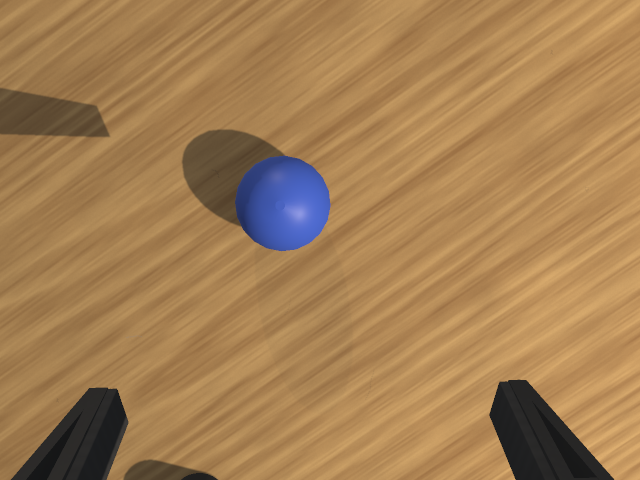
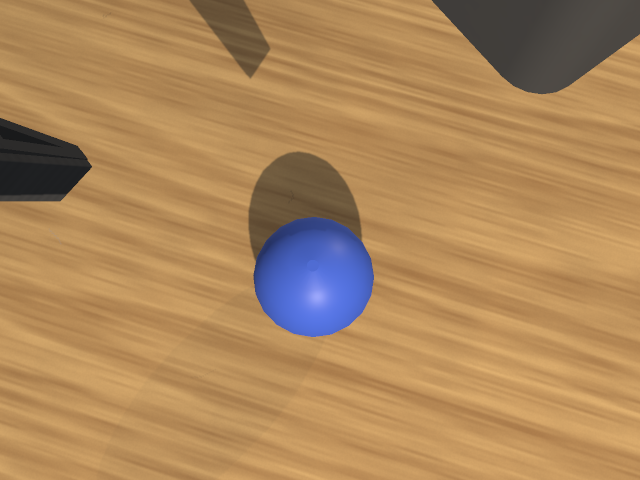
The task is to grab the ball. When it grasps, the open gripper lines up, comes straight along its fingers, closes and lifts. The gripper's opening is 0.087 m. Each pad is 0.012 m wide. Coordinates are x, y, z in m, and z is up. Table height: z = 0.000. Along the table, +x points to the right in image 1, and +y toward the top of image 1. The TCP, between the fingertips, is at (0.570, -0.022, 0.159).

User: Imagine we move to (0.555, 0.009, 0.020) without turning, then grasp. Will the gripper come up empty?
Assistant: No

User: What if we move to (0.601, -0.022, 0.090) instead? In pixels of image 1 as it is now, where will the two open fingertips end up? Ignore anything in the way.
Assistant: (276, 319) and (498, 315)

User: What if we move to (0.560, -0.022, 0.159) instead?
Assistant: (82, 405) and (452, 398)
